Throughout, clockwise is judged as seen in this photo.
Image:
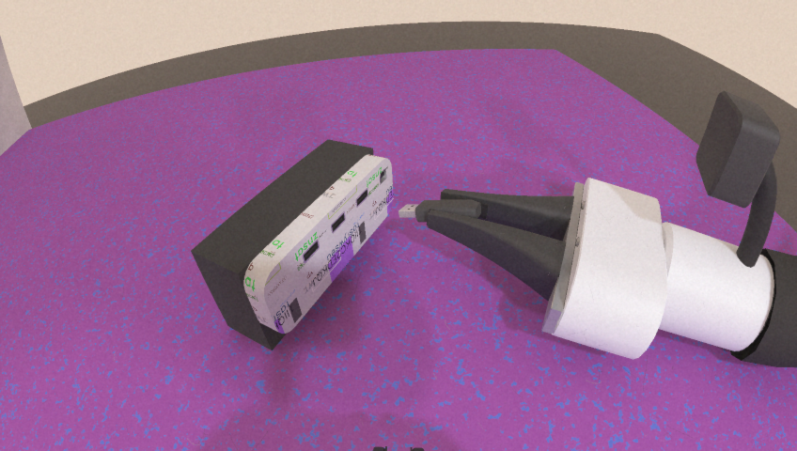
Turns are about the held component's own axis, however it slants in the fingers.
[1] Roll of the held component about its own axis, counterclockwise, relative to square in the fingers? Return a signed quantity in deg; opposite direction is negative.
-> -14
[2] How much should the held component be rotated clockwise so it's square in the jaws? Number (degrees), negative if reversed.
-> -14
